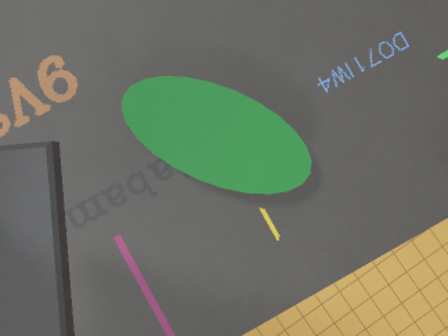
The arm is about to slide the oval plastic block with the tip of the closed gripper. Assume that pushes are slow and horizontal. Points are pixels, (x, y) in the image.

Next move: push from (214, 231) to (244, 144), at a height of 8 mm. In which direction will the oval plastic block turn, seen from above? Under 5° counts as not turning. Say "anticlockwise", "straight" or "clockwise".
anticlockwise
